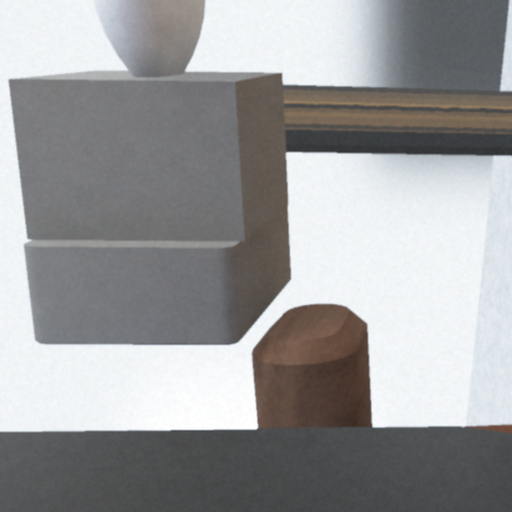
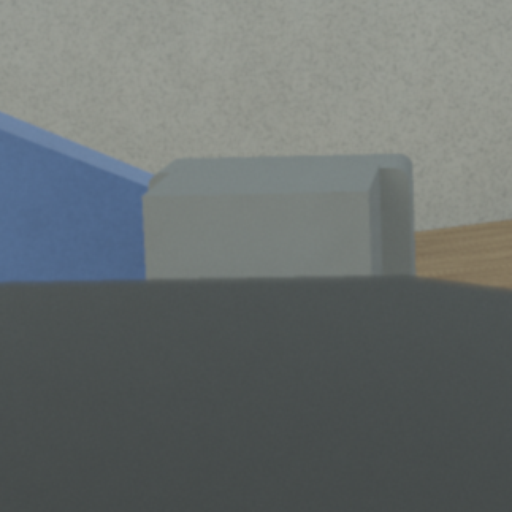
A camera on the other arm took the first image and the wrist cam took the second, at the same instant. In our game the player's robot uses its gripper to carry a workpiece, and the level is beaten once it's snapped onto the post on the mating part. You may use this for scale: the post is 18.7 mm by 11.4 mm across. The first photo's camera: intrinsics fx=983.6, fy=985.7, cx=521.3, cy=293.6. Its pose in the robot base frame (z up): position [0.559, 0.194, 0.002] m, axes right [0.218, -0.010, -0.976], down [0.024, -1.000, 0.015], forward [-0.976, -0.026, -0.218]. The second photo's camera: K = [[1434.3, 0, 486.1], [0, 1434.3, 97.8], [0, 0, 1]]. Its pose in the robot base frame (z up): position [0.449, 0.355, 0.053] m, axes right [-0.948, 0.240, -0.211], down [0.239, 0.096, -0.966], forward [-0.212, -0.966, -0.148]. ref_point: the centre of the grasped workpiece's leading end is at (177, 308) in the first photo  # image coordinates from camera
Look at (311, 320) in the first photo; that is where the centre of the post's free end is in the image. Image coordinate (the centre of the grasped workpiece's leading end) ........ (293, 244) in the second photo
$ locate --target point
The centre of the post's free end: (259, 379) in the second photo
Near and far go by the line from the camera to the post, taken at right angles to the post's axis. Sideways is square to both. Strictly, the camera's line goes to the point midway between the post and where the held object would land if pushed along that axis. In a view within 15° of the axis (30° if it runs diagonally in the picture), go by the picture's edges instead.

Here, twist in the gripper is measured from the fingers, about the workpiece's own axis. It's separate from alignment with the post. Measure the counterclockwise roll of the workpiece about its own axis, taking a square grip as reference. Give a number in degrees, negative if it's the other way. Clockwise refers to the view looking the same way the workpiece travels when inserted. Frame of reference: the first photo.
0
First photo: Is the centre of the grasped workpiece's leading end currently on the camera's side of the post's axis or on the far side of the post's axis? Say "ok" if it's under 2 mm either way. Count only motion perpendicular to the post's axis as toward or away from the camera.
far side
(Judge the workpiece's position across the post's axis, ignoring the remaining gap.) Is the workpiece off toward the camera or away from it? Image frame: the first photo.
away
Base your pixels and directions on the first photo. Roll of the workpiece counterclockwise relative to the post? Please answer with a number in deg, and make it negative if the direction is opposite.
0
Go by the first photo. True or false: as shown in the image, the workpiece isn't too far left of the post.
False
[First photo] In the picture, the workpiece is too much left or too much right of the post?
Too much left
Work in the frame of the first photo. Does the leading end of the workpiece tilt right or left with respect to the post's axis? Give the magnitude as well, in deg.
left, 1°
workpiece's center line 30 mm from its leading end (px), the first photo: (156, 38)
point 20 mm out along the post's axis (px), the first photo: (299, 139)
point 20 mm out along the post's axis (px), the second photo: (231, 437)
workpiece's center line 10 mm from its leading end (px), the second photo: (281, 265)
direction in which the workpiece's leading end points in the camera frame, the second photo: [-0.01, -0.12, 0.99]
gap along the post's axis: 0.4 mm
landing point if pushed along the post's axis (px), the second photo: (293, 244)
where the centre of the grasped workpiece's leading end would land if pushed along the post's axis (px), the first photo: (178, 311)
